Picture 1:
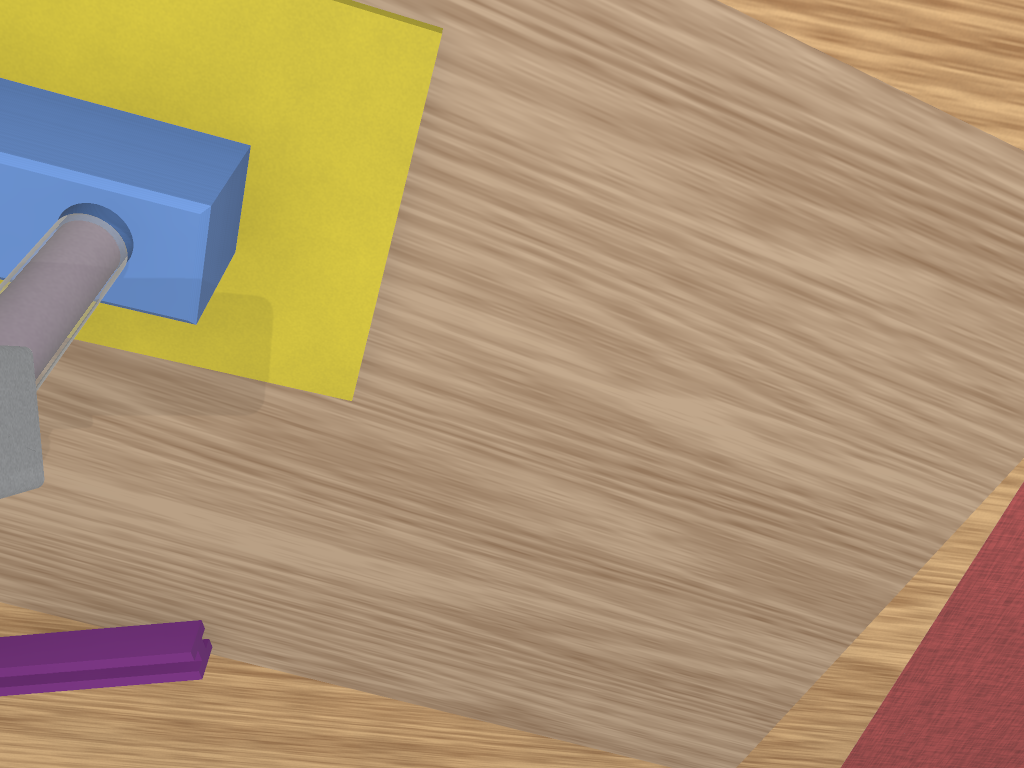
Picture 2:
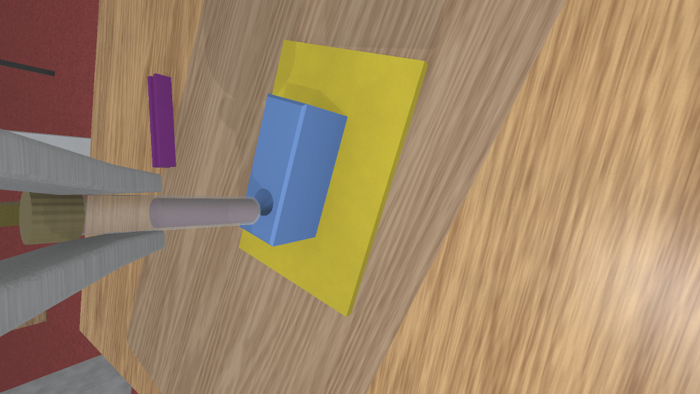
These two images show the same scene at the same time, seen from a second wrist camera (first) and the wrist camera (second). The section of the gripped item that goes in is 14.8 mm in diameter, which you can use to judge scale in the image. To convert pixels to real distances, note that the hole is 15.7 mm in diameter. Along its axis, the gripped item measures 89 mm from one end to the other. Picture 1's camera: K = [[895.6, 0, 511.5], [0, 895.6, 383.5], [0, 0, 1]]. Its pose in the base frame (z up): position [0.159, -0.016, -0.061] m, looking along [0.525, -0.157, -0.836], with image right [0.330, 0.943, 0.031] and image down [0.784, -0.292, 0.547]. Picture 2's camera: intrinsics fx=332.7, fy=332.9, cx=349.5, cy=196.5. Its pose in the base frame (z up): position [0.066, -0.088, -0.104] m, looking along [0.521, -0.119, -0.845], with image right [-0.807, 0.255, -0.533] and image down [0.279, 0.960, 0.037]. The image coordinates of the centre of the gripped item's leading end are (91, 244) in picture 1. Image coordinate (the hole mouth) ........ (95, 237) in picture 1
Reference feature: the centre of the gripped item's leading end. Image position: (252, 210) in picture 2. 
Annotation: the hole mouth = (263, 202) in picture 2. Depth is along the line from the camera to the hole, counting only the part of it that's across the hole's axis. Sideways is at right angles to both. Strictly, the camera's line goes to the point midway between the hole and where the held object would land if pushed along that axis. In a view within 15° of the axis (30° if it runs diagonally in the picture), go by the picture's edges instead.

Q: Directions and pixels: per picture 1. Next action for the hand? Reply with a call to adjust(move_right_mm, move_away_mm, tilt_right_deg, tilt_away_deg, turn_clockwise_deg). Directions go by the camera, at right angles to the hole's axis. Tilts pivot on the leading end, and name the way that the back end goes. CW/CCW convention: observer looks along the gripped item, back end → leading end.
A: adjust(-0.3, 4.9, -1, -5, 0)
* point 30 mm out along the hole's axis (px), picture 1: (36, 305)
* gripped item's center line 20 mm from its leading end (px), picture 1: (48, 298)
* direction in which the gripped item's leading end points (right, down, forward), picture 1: [0.01, -0.61, 0.79]
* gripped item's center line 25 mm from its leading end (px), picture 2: (209, 211)
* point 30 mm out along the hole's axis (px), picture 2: (217, 205)
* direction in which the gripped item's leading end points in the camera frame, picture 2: [0.59, 0.01, 0.80]
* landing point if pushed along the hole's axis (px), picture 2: (267, 209)
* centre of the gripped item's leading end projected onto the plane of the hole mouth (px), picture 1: (109, 223)
